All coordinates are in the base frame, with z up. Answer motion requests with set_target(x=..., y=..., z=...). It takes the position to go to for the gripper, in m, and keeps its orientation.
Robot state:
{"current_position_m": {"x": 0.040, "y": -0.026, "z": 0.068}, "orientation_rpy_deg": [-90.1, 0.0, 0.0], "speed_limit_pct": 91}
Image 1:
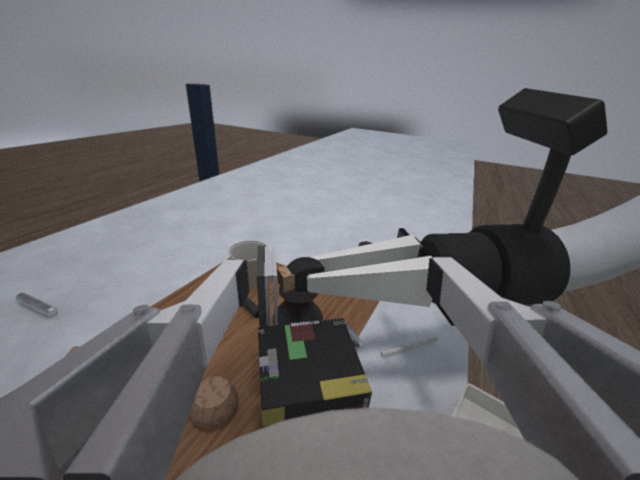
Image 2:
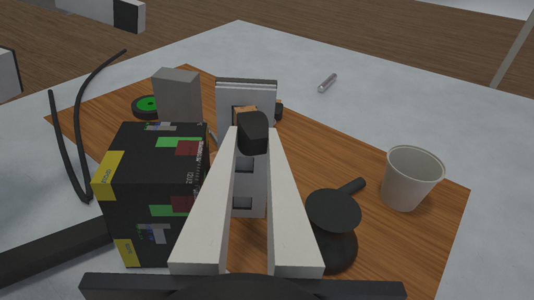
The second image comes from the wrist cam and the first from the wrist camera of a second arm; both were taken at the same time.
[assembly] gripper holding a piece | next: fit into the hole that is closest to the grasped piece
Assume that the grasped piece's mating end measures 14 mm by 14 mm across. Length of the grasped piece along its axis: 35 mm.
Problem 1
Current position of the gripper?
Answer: {"x": 0.040, "y": -0.026, "z": 0.068}

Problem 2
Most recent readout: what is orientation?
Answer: [-90.1, 0.0, 0.0]
